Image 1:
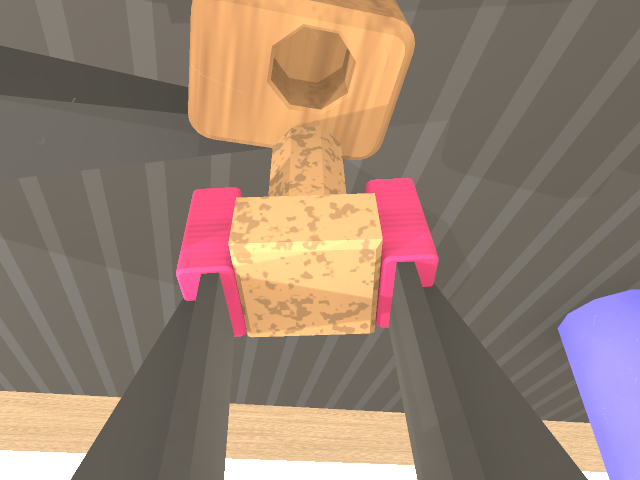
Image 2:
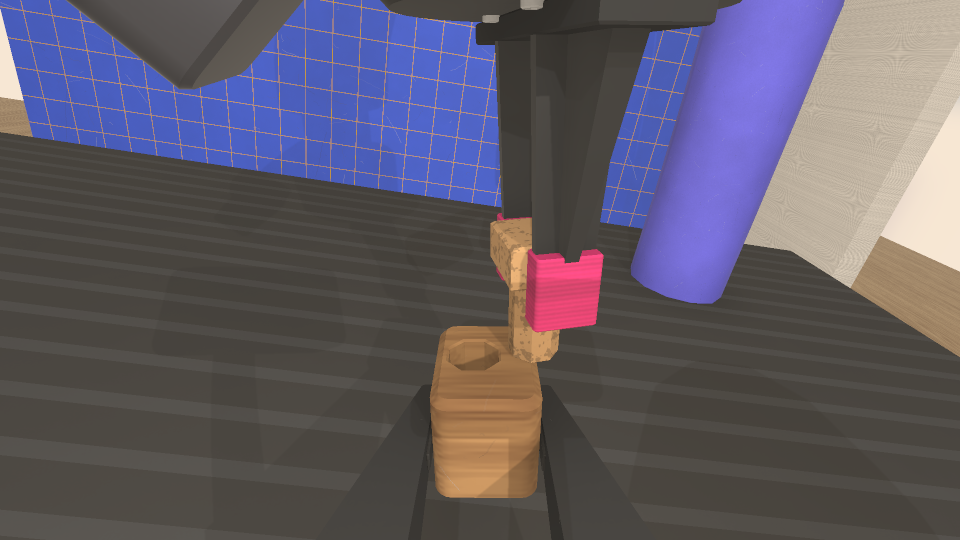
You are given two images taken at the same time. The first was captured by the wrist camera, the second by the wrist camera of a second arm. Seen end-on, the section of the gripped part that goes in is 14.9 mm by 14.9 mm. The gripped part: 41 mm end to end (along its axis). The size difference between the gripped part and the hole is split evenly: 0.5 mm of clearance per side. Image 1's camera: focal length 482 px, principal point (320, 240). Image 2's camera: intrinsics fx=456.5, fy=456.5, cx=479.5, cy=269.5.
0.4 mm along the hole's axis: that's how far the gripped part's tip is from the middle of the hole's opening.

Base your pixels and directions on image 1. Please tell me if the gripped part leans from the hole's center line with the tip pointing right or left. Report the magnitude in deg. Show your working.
Tip at (307, 156)
30 mm back along its center line: (308, 249)
If it were straight, that would be at (314, 250)
The difference has a component of 6.0 px left
At about 5.64 px/mm, that's 6.0 / 5.64 = 1.1 mm
Its back end leans asin(1.1 / 30) = 2° that way, so its tip points right
Final answer: right, 2°
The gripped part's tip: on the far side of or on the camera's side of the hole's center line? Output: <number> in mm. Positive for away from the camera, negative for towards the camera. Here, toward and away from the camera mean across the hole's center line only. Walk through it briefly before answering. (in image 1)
Image 1: tip at (307, 156), hole at (313, 72)
Image 2: tip at (532, 348), hole at (473, 353)
Let g be the gap along the axis, d the offset away from image 1's camera, and s the offset to the right in image 1
s ≈ -2.7 mm
In image 1 it looks 17.4 mm out along the axis: 0.41 g + 0.91 d + 0.03 s = 17.4
In image 2 it looks 1.4 mm out along the axis: 0.82 g + 0.14 d + 0.56 s = 1.4
Solving: g = 0.3 mm, d = 19.1 mm
Final answer: 19.1
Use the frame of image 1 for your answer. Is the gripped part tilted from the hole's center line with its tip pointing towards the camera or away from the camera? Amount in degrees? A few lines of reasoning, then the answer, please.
If it were straight, the gripped part would be seen about 34° from end-on
It's seen about 33° from end-on
Its back end leans 34 - 33 = 1° towards the camera, so its tip points away from the camera
Final answer: away, 1°
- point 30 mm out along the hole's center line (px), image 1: (322, 158)
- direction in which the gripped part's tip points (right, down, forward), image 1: [-0.02, -0.68, 0.73]
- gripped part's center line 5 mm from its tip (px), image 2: (533, 335)
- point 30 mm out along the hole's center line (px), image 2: (472, 268)
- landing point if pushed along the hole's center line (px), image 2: (532, 349)
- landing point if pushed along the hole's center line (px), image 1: (307, 155)
